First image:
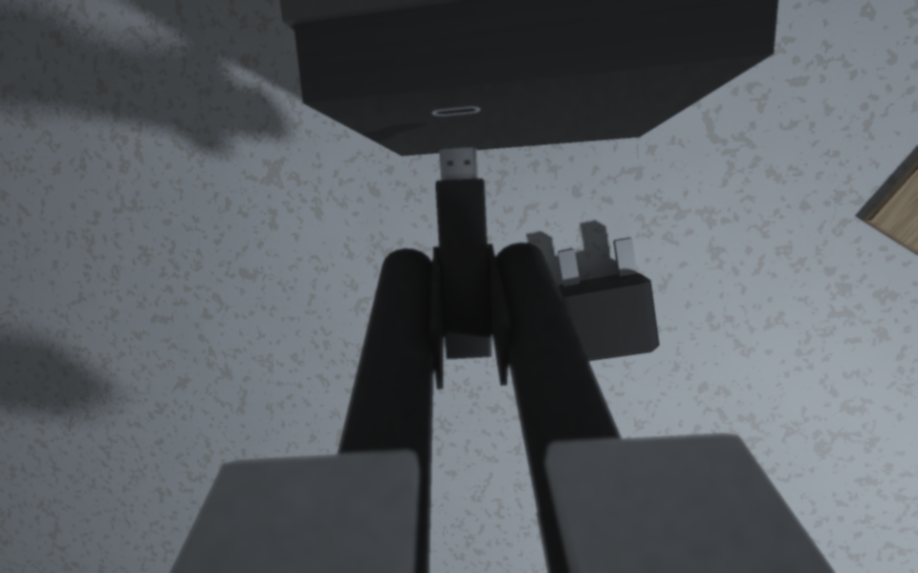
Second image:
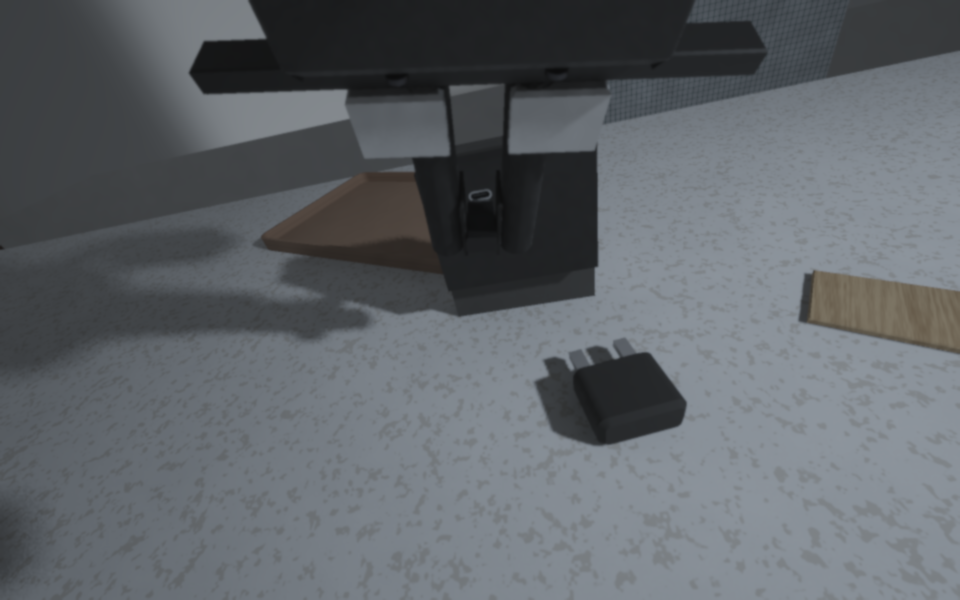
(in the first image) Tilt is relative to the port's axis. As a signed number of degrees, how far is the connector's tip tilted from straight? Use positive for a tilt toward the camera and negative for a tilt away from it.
-6°

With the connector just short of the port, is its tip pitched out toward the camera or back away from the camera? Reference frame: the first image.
Back away from the camera

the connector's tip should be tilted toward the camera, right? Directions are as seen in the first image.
yes
